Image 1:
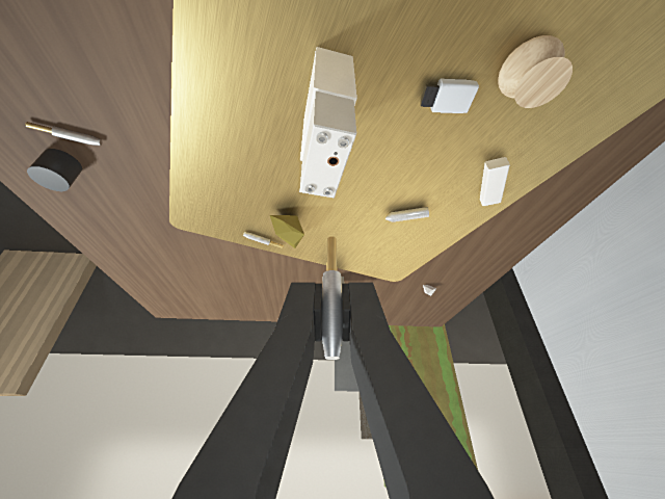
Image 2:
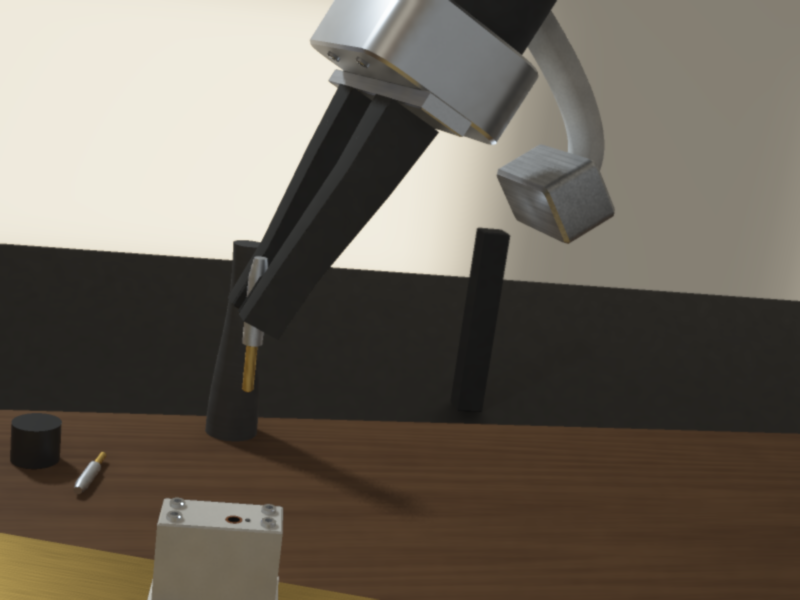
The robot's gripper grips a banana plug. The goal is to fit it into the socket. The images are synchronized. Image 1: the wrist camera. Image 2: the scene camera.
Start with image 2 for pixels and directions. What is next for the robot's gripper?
Move the banana plug 0.9 mm toward the viewer. Then push it straight in.
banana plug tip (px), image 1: (331, 238)
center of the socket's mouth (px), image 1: (333, 161)
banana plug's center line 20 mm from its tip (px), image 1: (332, 279)
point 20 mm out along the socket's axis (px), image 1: (333, 187)
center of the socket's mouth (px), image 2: (233, 519)
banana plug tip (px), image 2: (247, 390)
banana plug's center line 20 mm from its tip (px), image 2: (252, 338)
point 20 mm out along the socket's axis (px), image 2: (238, 470)
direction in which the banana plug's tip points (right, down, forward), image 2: [-0.13, 0.96, 0.24]
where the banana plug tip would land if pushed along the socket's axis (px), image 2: (234, 518)
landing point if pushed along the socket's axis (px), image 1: (331, 160)
